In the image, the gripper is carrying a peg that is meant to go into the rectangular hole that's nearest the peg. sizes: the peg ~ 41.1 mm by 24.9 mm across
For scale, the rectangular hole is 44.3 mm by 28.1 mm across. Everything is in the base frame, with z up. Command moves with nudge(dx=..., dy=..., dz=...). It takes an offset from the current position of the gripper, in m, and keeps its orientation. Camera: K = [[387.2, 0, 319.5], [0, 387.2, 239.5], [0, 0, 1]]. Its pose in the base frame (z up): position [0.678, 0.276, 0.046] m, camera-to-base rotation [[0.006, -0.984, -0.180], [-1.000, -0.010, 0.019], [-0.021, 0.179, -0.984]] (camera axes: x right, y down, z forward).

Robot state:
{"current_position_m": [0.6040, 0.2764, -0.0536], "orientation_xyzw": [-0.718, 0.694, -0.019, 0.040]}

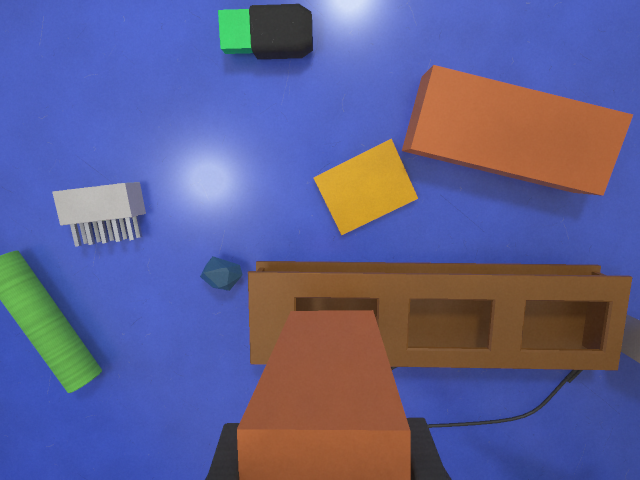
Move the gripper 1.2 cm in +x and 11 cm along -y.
nudge(dx=0.0120, dy=-0.1100, dz=0.0000)
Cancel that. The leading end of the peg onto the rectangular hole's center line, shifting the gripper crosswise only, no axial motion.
nudge(dx=-0.0013, dy=-0.0023, dz=0.0000)
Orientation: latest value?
[-0.718, 0.694, -0.019, 0.040]
